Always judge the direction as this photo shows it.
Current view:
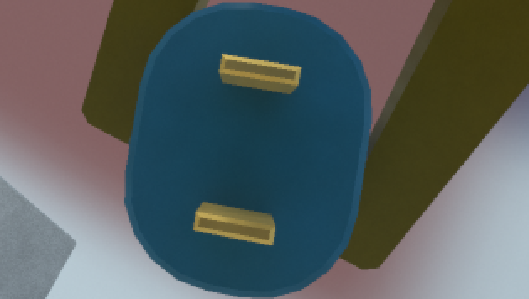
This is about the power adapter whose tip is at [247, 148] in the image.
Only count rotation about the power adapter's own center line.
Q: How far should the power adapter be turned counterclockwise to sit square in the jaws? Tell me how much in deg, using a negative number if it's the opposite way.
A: -17.8
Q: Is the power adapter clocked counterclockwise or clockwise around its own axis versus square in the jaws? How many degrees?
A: counterclockwise, 17.8 degrees
